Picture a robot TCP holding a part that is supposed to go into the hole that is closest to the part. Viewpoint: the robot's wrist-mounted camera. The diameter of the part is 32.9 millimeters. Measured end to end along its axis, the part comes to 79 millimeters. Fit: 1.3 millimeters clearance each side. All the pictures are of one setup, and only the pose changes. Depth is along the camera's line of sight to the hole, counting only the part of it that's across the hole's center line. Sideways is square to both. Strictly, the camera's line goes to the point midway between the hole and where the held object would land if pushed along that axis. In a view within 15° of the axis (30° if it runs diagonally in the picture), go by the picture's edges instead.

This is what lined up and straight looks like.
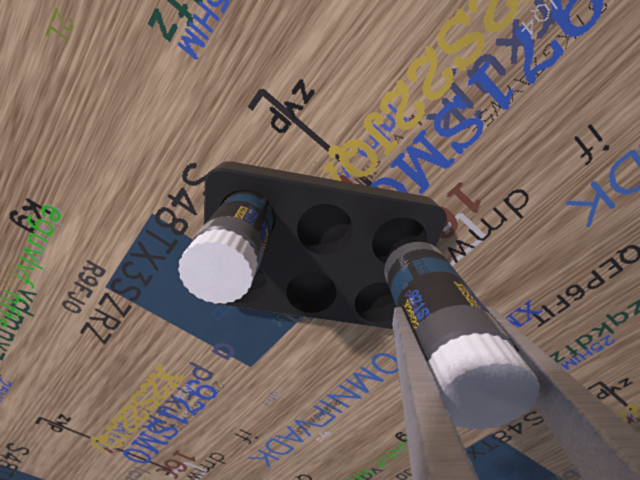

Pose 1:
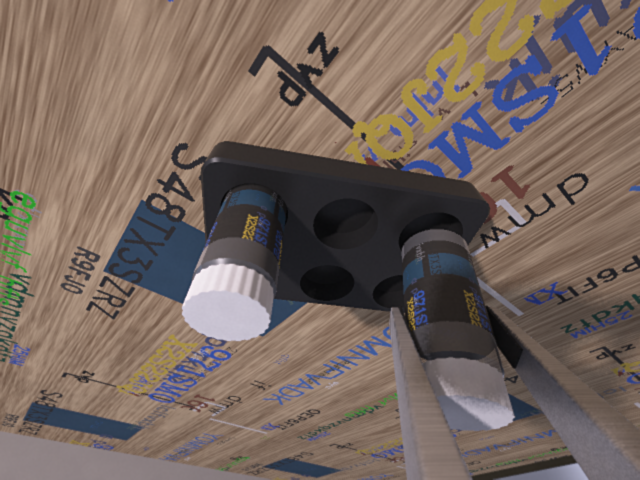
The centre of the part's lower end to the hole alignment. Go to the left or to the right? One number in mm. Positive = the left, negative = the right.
-1.2

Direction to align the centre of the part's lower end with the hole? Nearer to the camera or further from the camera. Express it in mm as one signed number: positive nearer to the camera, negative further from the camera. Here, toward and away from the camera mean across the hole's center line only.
-1.8

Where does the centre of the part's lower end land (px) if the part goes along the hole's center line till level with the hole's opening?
(427, 236)

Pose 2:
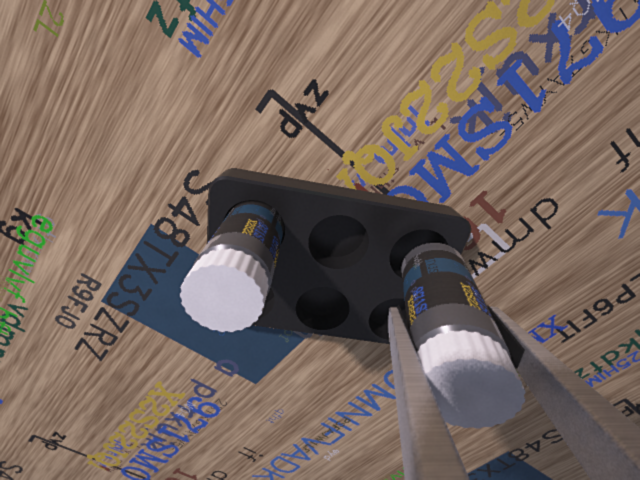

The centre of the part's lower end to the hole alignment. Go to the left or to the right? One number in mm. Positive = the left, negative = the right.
2.4

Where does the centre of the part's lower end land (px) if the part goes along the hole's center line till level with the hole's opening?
(423, 255)

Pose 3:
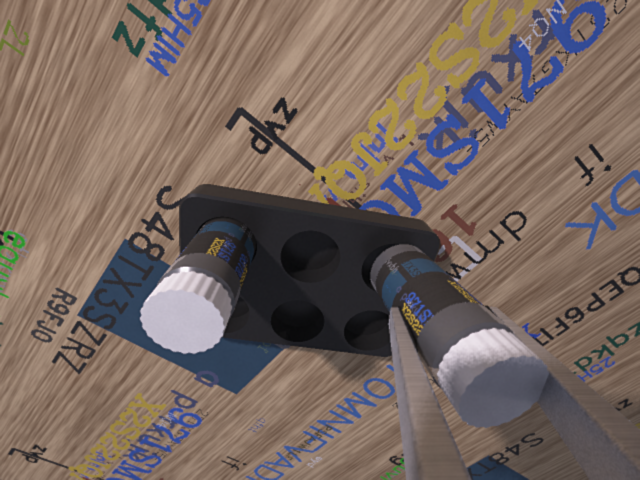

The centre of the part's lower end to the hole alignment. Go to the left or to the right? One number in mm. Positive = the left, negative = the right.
3.5

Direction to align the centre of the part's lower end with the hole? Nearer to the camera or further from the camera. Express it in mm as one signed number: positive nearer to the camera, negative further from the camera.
-7.0

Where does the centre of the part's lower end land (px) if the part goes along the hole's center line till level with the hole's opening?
(391, 258)

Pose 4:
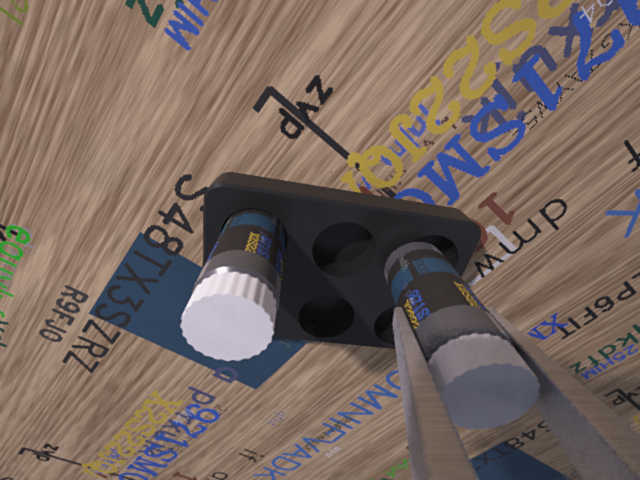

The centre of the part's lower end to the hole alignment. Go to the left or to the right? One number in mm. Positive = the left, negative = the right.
-7.9

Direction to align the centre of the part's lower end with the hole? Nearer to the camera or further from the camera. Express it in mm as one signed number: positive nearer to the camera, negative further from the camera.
-6.1

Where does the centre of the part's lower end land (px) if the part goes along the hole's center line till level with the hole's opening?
(410, 261)
